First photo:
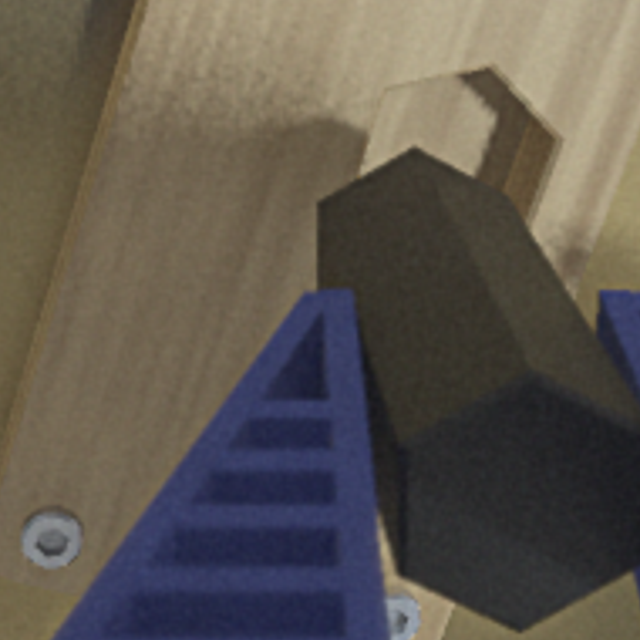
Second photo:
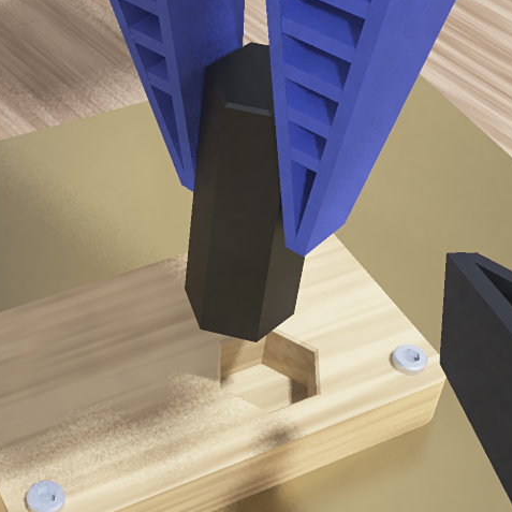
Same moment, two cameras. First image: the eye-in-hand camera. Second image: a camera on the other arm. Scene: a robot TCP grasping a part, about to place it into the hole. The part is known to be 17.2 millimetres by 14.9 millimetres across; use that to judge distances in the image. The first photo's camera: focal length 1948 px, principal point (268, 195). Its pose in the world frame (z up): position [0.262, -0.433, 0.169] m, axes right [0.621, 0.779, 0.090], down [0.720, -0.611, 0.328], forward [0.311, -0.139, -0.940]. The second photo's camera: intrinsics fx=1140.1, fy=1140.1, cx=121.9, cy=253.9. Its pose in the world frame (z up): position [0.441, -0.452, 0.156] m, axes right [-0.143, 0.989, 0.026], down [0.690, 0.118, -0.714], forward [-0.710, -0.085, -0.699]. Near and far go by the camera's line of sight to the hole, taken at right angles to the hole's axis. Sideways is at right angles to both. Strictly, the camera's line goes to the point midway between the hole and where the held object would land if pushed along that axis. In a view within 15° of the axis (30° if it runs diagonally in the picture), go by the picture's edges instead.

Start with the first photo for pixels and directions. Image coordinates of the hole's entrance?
(455, 165)
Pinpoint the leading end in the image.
(410, 248)
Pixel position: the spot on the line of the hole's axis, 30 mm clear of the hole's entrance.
(534, 302)
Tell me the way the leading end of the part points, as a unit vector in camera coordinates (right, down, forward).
[-0.09, -0.33, 0.94]
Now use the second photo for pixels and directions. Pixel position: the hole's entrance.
(268, 367)
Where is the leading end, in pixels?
(238, 303)
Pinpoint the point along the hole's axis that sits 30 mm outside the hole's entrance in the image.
(292, 230)
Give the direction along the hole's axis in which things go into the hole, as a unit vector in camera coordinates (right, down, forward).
[-0.03, 0.71, 0.70]
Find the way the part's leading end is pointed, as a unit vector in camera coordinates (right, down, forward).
[-0.03, 0.71, 0.70]
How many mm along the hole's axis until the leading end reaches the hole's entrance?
12 mm
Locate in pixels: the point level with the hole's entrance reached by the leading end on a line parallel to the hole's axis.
(231, 355)
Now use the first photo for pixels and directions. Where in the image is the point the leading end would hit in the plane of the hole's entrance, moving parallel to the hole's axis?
(387, 197)
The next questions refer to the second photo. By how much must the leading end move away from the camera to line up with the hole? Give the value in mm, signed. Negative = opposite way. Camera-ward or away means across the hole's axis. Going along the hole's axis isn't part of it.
-1
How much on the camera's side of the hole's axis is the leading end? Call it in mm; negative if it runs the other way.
-1
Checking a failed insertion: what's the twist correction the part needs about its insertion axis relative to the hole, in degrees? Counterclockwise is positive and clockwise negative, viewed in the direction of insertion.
-18.0°
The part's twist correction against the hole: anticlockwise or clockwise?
The twist correction is clockwise.
